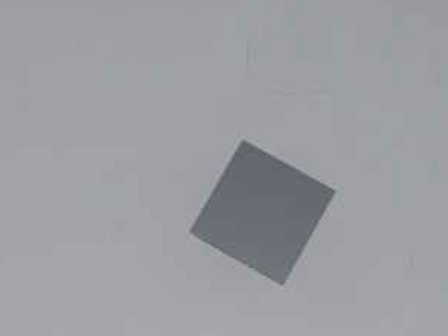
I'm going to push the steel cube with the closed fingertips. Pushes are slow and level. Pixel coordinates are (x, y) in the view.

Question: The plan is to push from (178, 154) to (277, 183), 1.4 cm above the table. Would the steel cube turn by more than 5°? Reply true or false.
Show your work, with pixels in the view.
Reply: In the view, it goes mostly right.
The center of mass is at (263, 217).
The push's line passes above the center of mass.
Pushing right, above the center of mass, turns it clockwise.
Answer: true
